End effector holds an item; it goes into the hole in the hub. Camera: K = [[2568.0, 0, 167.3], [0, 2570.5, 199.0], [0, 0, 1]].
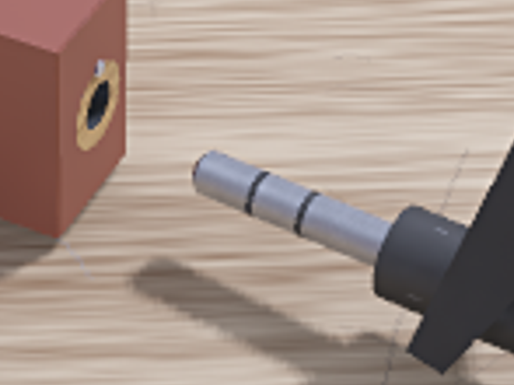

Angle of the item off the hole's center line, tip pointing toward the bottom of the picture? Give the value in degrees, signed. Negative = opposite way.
-3.4

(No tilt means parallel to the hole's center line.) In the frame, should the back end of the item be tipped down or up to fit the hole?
up

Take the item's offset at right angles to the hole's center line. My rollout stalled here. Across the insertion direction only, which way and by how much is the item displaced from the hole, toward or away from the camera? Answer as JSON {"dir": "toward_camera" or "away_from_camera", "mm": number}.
{"dir": "away_from_camera", "mm": 3.1}

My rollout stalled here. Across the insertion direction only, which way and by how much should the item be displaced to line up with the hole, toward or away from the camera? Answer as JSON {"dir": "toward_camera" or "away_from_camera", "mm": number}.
{"dir": "toward_camera", "mm": 3.1}
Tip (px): [200, 169]
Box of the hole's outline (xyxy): [85, 80, 109, 130]
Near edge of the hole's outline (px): [89, 102]
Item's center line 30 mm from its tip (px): [397, 251]
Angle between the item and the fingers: 69.2°
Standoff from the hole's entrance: 15.6 mm
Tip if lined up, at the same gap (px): [202, 140]
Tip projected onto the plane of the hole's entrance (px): [96, 134]
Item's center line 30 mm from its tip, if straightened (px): [409, 240]
